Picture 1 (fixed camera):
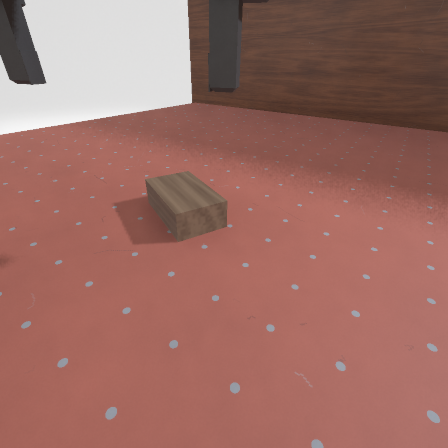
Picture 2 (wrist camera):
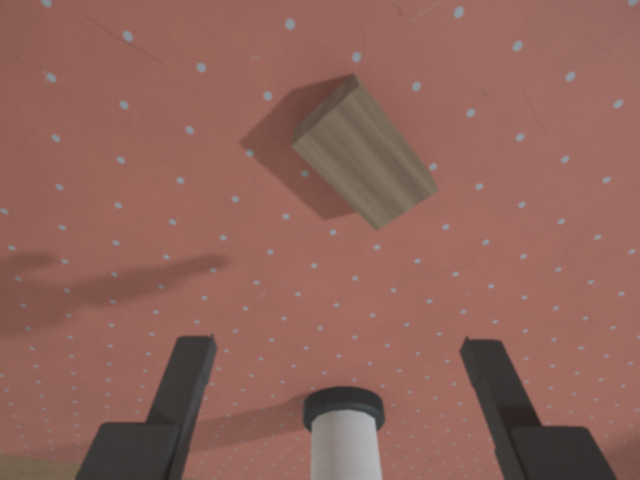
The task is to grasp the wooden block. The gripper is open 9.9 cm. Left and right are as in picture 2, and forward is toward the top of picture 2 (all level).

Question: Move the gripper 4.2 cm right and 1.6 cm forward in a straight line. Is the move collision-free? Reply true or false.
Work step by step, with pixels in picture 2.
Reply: Path of the gripper's tip: (339, 342) to (455, 317)
Height above the table: 9.7 cm to 9.7 cm
Nothing is in the way.
Answer: true
